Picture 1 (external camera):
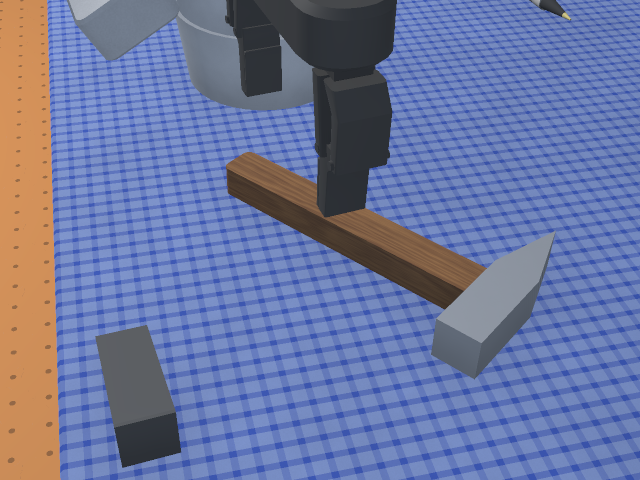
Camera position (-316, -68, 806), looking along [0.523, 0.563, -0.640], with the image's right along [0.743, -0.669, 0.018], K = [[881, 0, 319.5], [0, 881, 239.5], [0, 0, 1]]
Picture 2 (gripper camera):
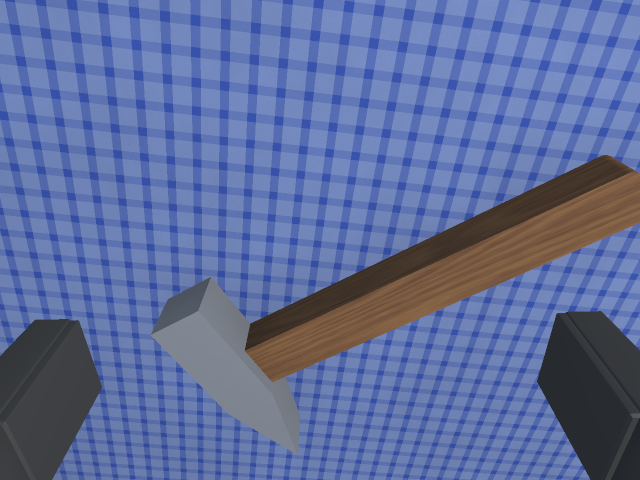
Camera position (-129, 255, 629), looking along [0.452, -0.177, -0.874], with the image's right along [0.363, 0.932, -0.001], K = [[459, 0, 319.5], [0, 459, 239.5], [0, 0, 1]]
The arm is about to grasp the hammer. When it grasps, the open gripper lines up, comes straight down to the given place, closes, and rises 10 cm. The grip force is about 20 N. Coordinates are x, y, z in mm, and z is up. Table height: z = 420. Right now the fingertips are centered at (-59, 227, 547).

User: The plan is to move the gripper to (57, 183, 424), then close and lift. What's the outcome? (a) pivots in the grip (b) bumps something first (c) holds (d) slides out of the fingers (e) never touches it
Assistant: b

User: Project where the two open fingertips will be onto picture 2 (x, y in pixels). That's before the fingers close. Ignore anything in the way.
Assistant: (233, 365) and (411, 363)

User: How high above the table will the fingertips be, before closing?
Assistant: 4 mm
